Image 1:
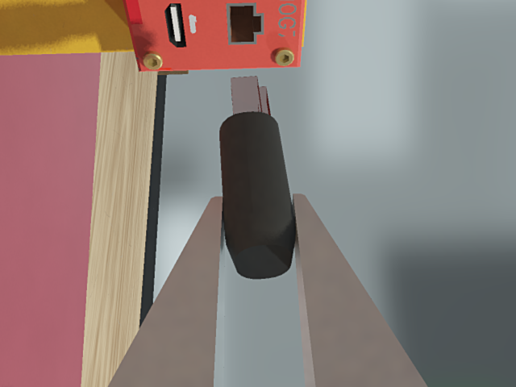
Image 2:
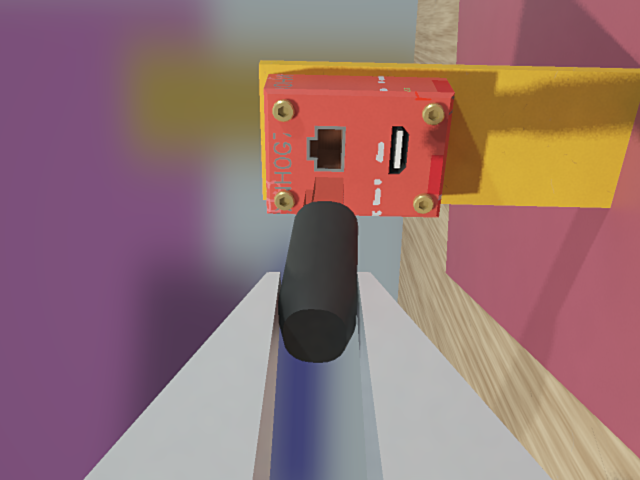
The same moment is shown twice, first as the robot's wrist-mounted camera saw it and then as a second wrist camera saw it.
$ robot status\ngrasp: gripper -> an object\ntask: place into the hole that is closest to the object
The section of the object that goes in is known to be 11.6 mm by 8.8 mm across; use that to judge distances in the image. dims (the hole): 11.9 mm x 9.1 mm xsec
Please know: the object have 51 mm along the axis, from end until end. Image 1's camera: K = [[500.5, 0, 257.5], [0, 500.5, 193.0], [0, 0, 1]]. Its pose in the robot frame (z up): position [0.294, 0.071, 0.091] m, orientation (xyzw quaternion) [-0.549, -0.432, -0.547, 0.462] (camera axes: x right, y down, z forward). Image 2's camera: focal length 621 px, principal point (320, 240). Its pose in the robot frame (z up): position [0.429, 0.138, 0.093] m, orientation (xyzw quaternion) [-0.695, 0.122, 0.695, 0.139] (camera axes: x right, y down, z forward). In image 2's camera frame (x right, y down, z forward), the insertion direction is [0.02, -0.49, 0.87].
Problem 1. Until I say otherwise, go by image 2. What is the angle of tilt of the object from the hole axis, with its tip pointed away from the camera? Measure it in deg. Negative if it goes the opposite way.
-1
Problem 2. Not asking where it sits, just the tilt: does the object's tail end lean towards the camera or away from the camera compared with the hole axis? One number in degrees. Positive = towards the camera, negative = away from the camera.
-1
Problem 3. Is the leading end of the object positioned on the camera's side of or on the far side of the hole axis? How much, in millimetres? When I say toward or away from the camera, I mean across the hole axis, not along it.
0.0 mm
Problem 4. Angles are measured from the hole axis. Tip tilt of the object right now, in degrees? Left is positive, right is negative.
-3°
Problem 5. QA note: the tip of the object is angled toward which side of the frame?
Right
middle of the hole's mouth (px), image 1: (241, 24)
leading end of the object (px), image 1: (244, 95)
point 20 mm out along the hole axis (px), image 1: (243, 65)
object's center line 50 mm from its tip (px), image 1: (263, 260)
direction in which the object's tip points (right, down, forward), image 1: [-0.09, -0.75, 0.65]
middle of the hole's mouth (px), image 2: (329, 149)
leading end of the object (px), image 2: (329, 199)
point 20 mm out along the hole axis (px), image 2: (329, 178)
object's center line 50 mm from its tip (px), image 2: (314, 334)
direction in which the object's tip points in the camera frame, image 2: [0.06, -0.51, 0.86]
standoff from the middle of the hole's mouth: 32.2 mm
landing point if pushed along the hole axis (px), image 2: (329, 149)
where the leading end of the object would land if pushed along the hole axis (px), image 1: (241, 24)
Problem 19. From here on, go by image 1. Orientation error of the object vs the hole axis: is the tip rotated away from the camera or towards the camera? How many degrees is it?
away, 1°
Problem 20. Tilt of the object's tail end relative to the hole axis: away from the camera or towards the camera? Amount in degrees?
towards, 1°
